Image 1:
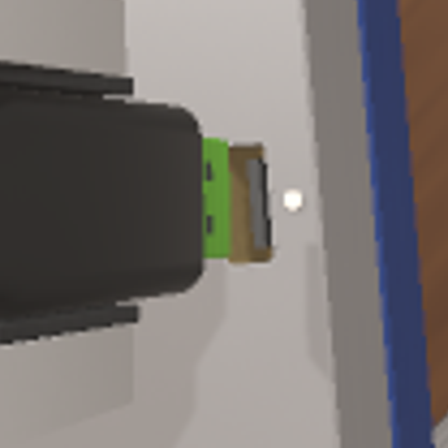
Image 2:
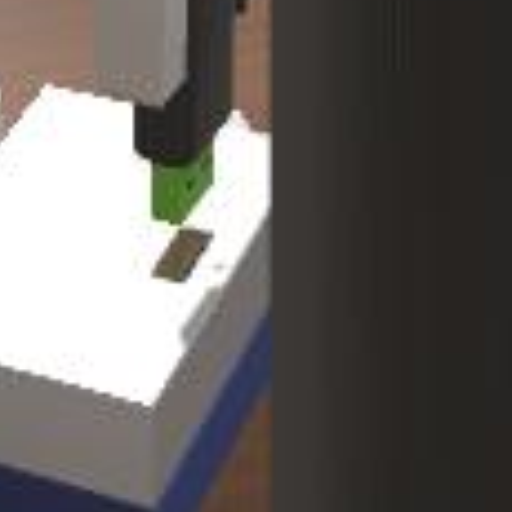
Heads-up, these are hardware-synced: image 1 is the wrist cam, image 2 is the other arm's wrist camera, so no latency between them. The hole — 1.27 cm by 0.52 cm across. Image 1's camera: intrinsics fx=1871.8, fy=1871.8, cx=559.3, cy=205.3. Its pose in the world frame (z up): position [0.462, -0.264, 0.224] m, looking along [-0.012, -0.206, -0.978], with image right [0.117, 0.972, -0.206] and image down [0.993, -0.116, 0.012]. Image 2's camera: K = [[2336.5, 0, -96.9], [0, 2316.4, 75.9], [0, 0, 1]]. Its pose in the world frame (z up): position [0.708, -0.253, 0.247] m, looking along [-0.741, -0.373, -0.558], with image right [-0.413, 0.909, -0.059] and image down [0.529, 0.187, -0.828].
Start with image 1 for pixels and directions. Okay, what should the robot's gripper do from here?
Roll the held piece 3° counterclockwise, as seen from its tail end. Shift the held piece 1 mm toward the bottom of the picture. Then slide it straight in.
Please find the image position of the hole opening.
(246, 204)
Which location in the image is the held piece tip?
(210, 198)
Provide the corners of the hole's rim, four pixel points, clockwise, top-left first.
(218, 146), (264, 142), (273, 261), (227, 265)
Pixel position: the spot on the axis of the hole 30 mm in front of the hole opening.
(124, 207)
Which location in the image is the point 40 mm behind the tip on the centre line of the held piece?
(18, 202)
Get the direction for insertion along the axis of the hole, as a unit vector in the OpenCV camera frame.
[0.21, -0.01, 0.98]
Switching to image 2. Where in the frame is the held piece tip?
(183, 201)
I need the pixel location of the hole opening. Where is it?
(182, 254)
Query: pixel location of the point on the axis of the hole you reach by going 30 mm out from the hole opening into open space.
(184, 84)
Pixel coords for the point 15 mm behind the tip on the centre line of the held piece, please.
(183, 115)
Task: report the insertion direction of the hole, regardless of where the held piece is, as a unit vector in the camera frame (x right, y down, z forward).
[0.06, 0.83, 0.56]
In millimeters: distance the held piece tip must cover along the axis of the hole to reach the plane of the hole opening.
9 mm
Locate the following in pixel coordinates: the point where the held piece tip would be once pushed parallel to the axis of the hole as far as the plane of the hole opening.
(182, 251)
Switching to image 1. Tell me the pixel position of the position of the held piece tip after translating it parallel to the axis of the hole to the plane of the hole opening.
(243, 197)
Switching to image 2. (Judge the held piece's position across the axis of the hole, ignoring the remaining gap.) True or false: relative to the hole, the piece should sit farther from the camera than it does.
False
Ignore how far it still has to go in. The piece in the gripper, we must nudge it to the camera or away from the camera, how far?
To the camera, 1 mm.
